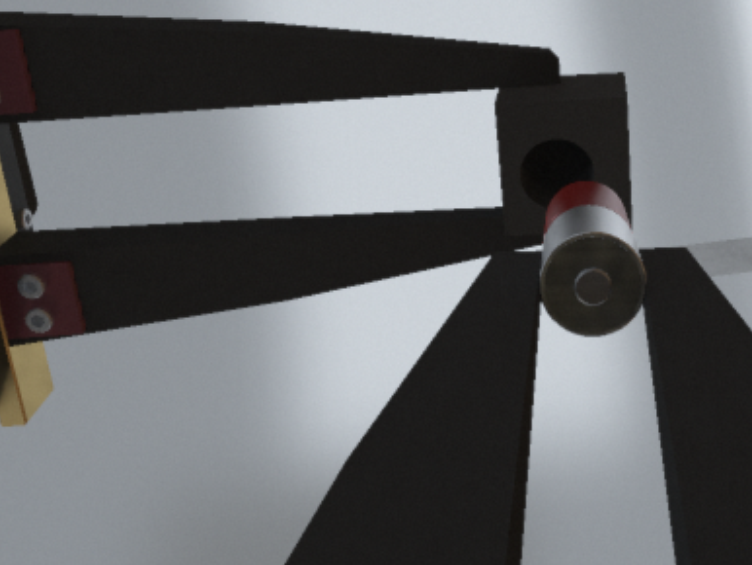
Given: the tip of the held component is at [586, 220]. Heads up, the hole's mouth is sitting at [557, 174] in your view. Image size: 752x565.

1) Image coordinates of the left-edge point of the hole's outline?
[520, 173]
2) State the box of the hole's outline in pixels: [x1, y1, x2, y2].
[520, 139, 594, 209]
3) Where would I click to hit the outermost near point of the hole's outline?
[558, 139]
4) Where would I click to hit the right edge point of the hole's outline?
[594, 176]
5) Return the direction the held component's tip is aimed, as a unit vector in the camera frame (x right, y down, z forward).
[-0.02, -0.12, 0.99]
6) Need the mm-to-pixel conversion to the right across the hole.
4.9
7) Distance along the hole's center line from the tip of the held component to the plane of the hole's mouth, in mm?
31 mm
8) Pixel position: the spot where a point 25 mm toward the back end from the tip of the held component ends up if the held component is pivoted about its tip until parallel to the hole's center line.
[585, 280]
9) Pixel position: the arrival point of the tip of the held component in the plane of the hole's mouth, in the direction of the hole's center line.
[586, 163]
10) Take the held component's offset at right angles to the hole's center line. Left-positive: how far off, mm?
-6 mm
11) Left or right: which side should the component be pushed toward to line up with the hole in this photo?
left
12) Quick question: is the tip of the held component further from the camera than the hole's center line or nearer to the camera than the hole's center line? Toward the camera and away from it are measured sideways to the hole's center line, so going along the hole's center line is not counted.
Nearer
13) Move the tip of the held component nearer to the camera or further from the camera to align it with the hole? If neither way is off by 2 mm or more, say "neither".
Further
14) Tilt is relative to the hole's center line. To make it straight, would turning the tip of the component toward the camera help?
Yes
